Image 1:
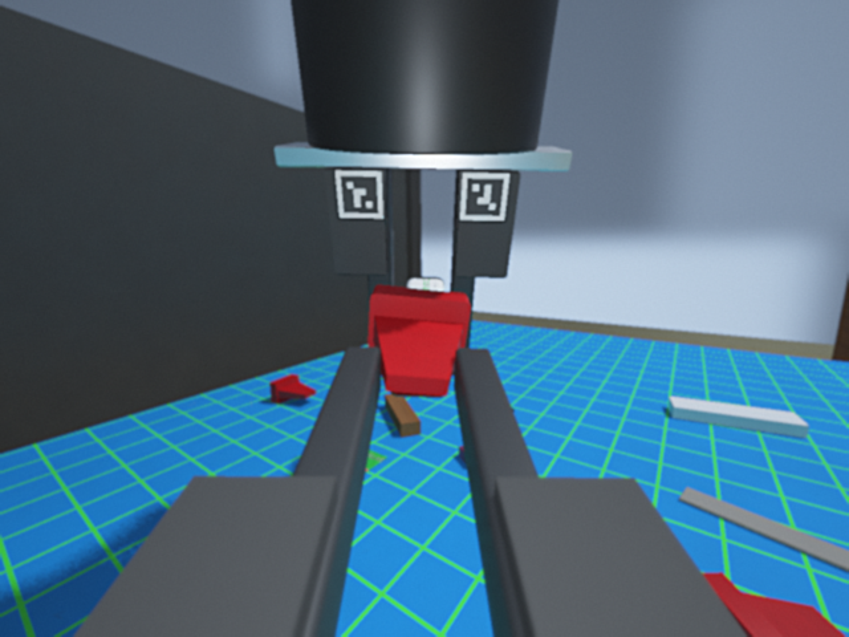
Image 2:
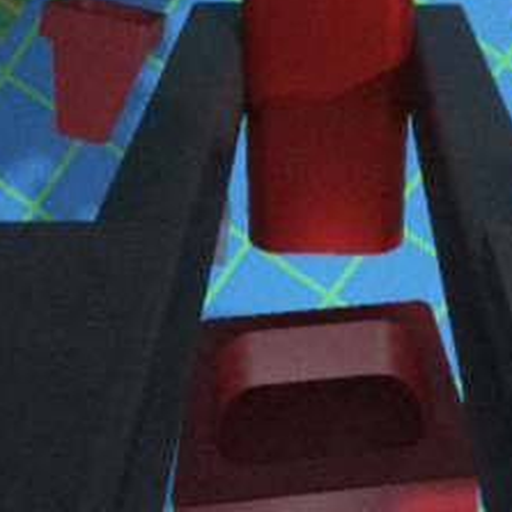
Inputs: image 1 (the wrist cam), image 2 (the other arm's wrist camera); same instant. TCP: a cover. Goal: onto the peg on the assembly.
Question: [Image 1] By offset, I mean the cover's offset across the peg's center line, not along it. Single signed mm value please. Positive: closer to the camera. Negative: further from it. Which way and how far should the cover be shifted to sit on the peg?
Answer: -26.1

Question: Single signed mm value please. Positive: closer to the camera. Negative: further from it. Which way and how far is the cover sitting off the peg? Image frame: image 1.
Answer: 26.1

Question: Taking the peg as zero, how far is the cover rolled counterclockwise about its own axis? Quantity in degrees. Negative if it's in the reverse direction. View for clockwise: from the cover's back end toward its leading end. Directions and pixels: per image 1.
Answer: -5.0

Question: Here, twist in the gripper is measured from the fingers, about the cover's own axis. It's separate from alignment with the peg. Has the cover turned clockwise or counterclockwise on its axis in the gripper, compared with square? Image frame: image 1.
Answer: Clockwise
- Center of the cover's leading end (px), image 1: [418, 320]
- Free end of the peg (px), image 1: [418, 383]
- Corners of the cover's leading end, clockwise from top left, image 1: [374, 283], [467, 292], [458, 354], [371, 346]
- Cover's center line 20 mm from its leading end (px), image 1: [417, 344]
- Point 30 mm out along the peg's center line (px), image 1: [414, 436]
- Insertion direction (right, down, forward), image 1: [0.02, -0.37, 0.93]
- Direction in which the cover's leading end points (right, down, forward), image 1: [-0.01, -0.37, 0.93]
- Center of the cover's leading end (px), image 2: [320, 384]
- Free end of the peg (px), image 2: [325, 230]
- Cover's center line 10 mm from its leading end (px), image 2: [323, 448]
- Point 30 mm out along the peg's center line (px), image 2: [324, 379]
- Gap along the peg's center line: 0.8 mm
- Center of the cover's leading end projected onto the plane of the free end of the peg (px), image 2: [320, 379]
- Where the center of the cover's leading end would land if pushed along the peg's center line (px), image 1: [418, 319]

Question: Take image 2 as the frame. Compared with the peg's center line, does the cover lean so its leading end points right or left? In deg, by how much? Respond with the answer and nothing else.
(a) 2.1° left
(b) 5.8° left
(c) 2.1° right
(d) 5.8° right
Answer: a

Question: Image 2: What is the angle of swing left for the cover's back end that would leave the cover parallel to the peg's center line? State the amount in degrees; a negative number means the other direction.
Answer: 2.1
